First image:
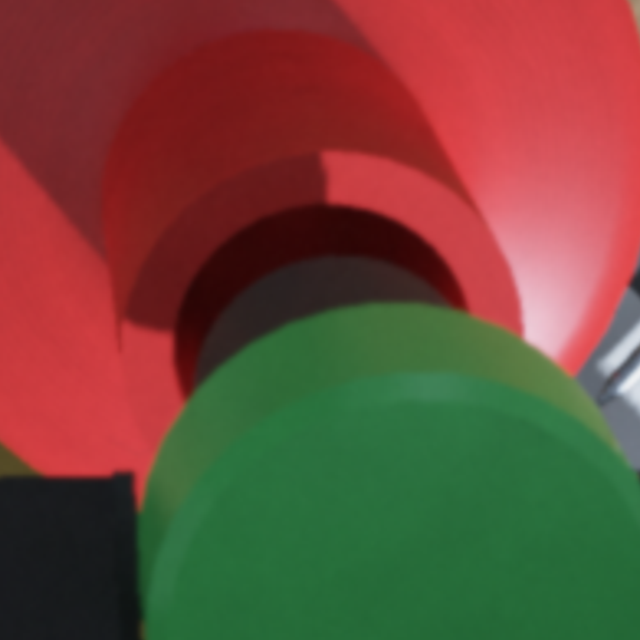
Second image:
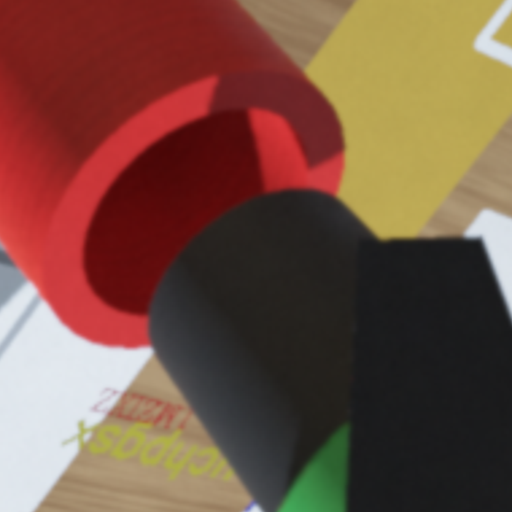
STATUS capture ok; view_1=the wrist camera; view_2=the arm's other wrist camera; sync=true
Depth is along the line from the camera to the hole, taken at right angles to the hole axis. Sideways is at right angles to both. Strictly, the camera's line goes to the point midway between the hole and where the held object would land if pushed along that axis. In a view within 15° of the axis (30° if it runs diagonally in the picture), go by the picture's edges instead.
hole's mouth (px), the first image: (322,348)
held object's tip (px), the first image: (336,394)
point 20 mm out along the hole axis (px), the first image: (362,468)
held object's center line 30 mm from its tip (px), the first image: (405,604)
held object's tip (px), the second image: (254,285)
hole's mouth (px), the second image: (196,215)
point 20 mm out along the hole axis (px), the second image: (348,399)
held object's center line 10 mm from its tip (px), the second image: (331,379)
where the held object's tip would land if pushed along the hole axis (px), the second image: (196,215)
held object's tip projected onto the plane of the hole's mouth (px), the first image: (321,349)

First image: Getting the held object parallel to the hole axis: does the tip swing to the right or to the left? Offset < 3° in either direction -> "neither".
neither
